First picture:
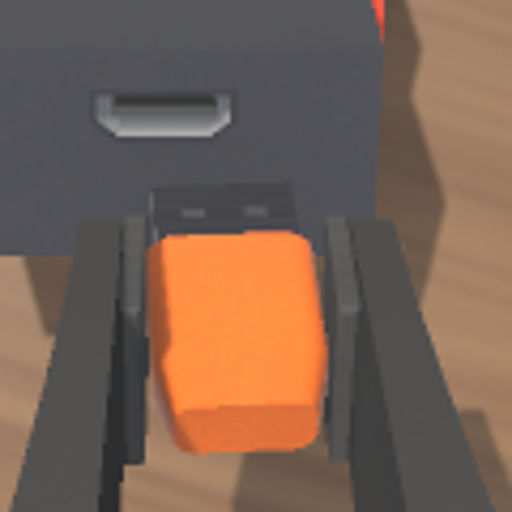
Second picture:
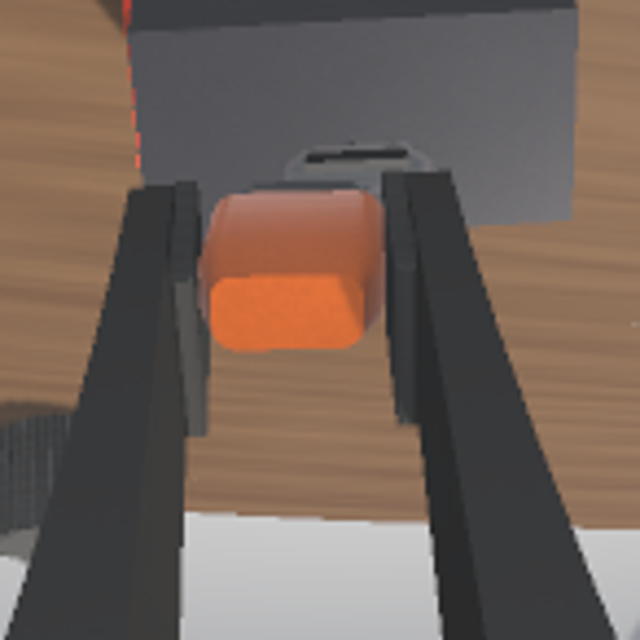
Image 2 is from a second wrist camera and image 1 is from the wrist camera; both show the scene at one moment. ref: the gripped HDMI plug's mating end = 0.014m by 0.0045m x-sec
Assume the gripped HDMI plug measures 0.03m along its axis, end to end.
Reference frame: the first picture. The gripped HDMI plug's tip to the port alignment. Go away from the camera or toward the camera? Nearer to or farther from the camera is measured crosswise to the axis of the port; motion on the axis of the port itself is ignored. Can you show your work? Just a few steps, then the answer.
The first picture: tip at (221, 199), port at (164, 116)
The second picture: tip at (303, 202), port at (357, 169)
Let g be the gap along the axis, d the offset away from the first picture's camera, and s the offset to the right in the first picture
s ≈ 5.9 mm
In the first picture it looks 8.2 mm out along the axis: 0.45 g + 0.89 d - 0.03 s = 8.2
In the second picture it looks 2.6 mm out along the axis: 0.5 g - 0.86 d - 0.06 s = 2.6
Solving: g = 11.8 mm, d = 3.4 mm
So: toward
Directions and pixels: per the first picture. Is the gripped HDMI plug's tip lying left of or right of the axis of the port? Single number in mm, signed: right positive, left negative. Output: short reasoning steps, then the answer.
Tip at (221, 199), port at (164, 116)
Gap along the axis ≈ 11.8 mm
Pushed straight in, it lands at (219, 144)
Its miss has a component of 55.7 px right
Scale that way ≈ 9.36 px/mm
Offset = 55.7 / 9.36 = 6.0 mm
So: 6.0
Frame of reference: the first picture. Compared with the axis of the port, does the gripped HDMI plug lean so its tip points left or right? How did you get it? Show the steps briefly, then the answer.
Tip at (221, 199)
20 mm back along its center line: (237, 346)
If it were straight, that would be at (224, 308)
The difference has a component of 13.3 px right
At about 10.91 px/mm, that's 13.3 / 10.91 = 1.2 mm
Its back end leans asin(1.2 / 20) = 3° that way, so its tip points left
So: left
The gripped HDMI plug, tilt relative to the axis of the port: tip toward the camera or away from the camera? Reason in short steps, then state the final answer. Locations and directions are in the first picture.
Tip at (221, 199)
20 mm back along its center line: (237, 346)
If it were straight, that would be at (224, 308)
The difference has a component of 41.6 px away from the camera
At about 9.01 px/mm, that's 41.6 / 9.01 = 4.6 mm
Its back end leans asin(4.6 / 20) = 13° that way, so its tip points toward the camera
So: toward
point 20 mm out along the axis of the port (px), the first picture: (160, 210)
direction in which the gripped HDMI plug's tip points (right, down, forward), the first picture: [-0.06, -0.64, 0.77]
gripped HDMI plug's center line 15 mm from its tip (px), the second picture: (296, 252)
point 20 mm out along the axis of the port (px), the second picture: (368, 273)
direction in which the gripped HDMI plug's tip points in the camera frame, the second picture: [0.07, -0.23, 0.97]
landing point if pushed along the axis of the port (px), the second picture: (300, 144)
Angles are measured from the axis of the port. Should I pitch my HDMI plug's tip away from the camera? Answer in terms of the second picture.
No.
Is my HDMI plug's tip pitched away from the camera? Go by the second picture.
Yes.
